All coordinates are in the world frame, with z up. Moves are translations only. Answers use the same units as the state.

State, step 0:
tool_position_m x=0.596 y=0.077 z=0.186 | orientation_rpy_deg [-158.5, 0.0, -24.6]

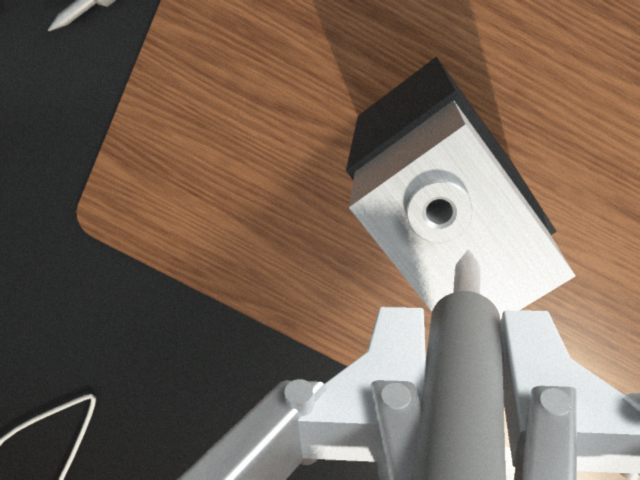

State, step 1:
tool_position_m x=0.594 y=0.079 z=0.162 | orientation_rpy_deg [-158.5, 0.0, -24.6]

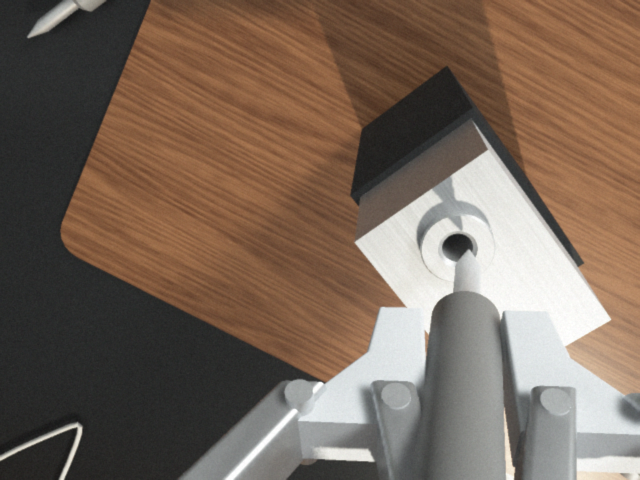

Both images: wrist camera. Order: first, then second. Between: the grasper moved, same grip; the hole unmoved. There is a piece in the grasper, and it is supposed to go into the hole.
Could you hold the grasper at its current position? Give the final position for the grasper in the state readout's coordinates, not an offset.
x=0.594 y=0.079 z=0.162
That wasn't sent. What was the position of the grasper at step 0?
x=0.596 y=0.077 z=0.186
